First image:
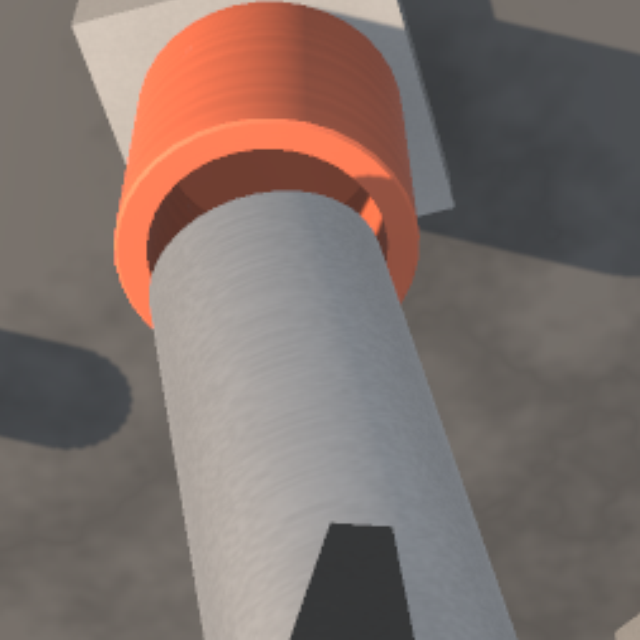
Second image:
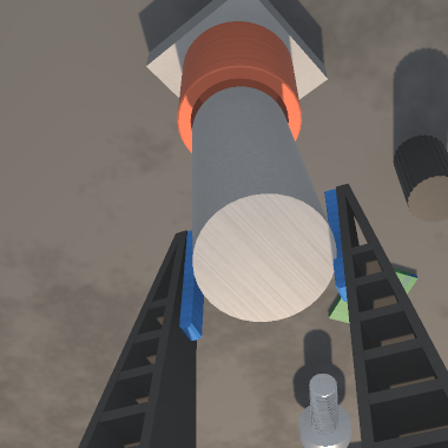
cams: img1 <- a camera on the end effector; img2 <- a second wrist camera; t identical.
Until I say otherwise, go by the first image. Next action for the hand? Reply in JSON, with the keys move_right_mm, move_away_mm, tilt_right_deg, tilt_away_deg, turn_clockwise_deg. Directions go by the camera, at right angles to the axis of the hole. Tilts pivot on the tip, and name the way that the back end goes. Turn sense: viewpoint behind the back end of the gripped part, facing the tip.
{"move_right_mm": 0.0, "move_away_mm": 0.0, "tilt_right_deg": -11, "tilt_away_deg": -8, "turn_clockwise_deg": 0}
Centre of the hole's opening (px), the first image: (268, 252)
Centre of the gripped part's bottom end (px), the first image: (267, 281)
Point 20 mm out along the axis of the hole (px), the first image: (265, 369)
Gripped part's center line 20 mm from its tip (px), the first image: (303, 424)
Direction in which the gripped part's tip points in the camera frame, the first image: [-0.26, -0.55, 0.79]
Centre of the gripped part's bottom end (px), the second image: (240, 132)
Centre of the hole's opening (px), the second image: (239, 122)
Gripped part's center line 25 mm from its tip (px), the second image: (247, 167)
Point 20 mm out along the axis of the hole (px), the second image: (241, 163)
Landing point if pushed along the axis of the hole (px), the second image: (239, 122)
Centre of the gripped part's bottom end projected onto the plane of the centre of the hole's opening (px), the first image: (268, 252)
